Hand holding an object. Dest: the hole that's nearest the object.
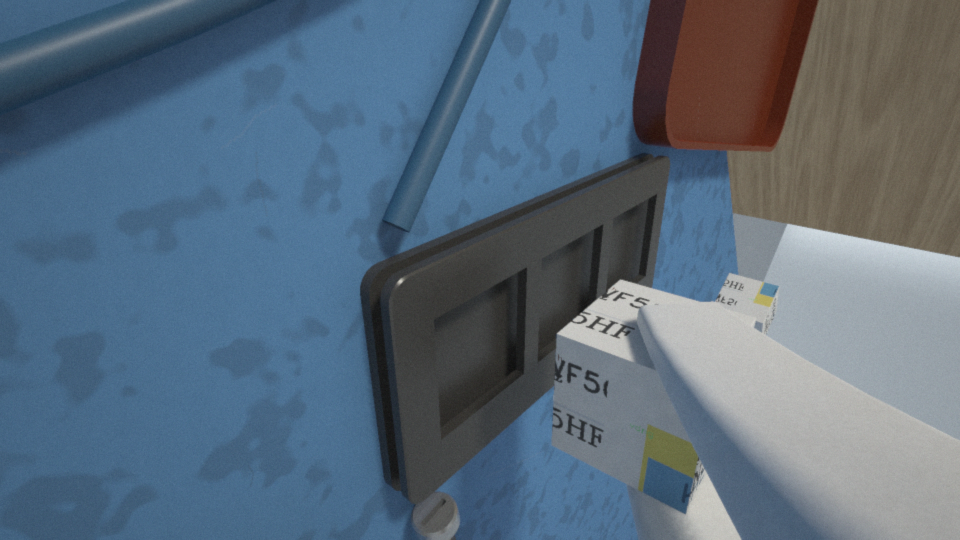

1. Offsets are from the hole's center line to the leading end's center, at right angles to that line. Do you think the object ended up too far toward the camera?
No

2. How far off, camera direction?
10 mm too far from the camera.

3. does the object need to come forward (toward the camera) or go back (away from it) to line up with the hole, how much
forward, 10 mm

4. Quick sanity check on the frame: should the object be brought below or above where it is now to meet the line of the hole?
Below

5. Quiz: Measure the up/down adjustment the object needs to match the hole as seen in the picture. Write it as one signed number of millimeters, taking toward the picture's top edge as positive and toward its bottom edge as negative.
-7 mm

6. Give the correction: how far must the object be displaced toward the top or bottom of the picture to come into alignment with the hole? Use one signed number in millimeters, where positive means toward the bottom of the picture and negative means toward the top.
+7 mm

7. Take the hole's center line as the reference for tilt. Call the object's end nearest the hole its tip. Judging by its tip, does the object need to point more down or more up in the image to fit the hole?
up

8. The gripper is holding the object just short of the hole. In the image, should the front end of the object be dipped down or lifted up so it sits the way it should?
up

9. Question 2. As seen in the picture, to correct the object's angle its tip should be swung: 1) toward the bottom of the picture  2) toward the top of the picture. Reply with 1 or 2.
2
